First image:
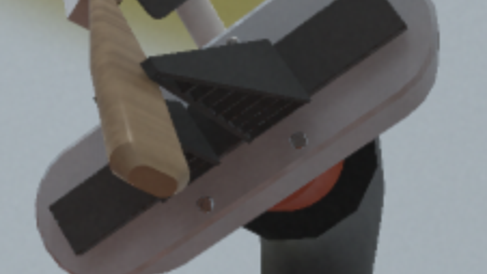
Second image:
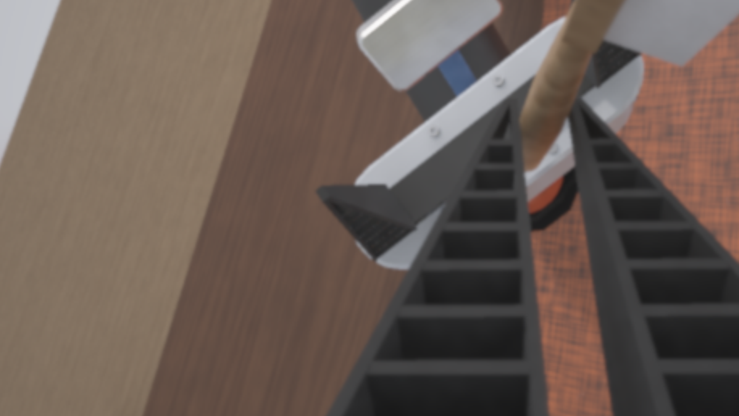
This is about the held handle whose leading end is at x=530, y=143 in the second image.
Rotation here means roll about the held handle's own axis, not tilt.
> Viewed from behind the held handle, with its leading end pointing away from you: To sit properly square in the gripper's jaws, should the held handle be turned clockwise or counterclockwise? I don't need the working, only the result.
counterclockwise

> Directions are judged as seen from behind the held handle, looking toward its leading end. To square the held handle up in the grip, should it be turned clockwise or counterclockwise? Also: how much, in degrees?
20 deg counterclockwise
